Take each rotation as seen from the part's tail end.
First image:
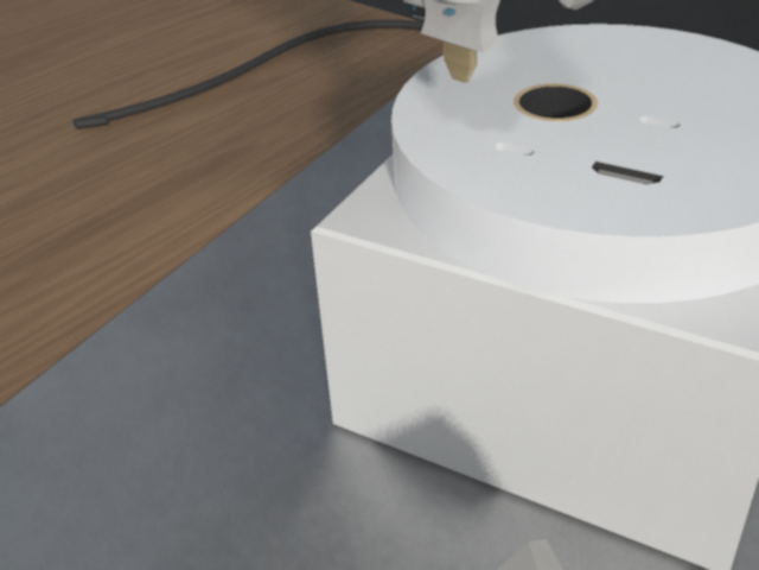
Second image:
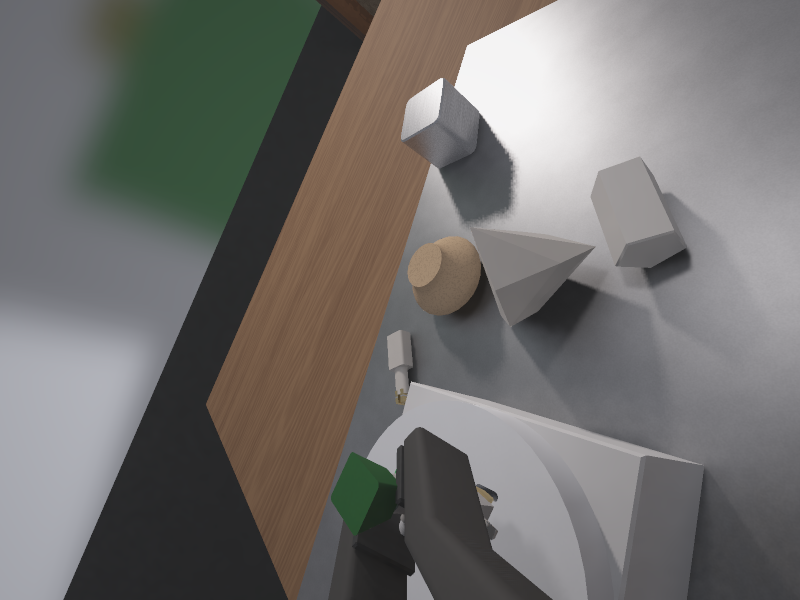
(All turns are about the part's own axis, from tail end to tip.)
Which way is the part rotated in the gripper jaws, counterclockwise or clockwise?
counterclockwise
